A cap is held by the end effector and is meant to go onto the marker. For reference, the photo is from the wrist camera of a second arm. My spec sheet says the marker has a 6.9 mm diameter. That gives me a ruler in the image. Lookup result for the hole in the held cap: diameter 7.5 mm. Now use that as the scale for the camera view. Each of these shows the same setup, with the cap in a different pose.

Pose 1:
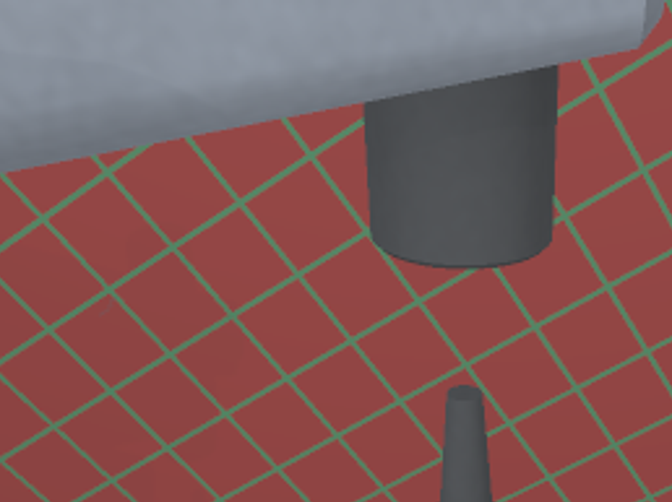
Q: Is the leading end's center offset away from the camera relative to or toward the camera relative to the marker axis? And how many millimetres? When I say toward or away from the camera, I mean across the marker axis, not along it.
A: 0 mm
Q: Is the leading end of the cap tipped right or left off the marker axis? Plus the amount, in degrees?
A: left, 0.3 degrees
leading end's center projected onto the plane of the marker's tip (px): (464, 395)

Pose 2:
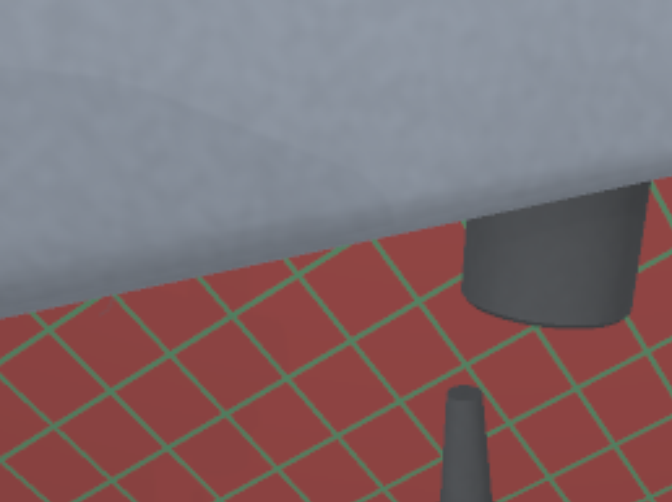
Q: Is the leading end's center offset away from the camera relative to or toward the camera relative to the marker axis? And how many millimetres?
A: away, 1 mm
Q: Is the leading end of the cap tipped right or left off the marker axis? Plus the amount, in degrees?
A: left, 4.9 degrees
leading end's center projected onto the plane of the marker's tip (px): (543, 386)

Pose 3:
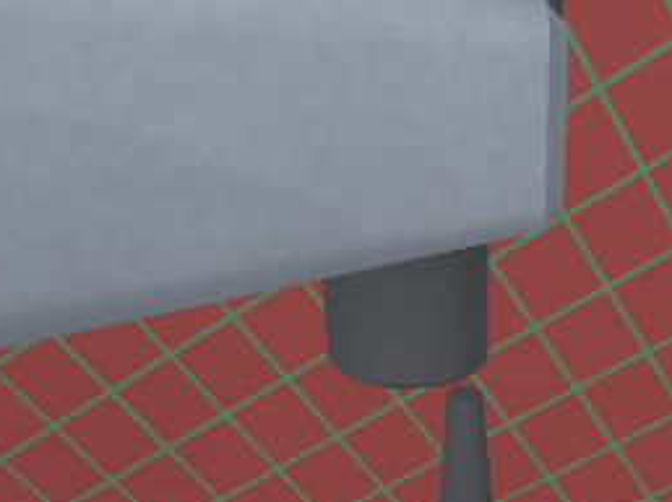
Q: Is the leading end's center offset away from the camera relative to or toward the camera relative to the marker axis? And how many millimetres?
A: away, 4 mm
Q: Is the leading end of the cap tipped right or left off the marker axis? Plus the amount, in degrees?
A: left, 0.4 degrees
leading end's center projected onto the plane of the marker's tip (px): (409, 362)

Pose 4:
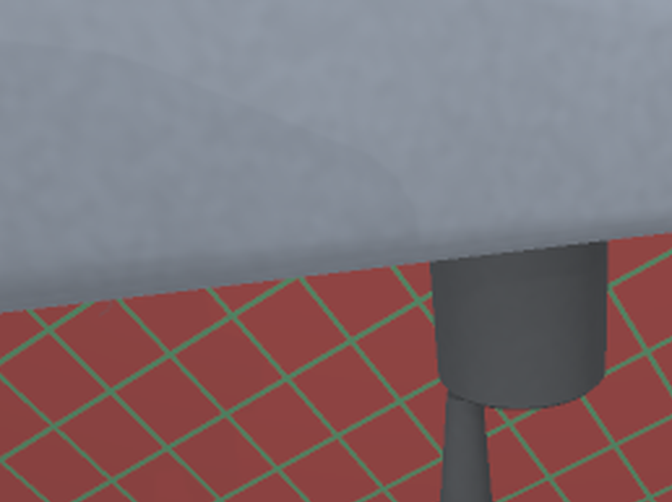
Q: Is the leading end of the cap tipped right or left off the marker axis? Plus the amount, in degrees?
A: right, 2.4 degrees
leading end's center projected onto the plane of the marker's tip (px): (521, 394)

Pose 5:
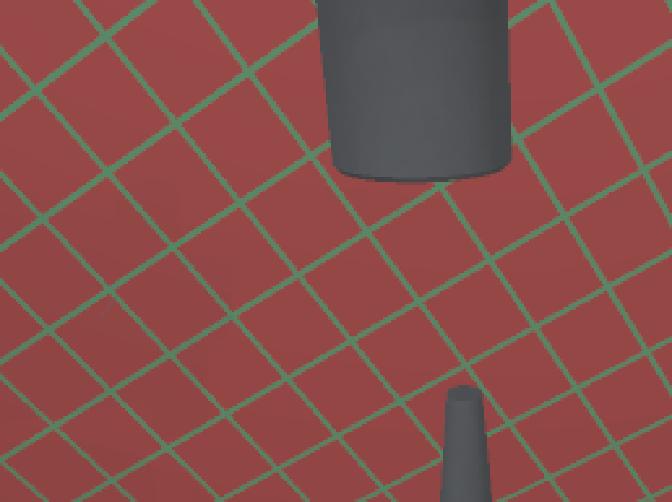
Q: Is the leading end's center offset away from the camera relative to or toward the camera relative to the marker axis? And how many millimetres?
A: away, 3 mm
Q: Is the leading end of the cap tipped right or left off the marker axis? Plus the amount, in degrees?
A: right, 1.8 degrees
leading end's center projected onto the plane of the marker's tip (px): (429, 368)
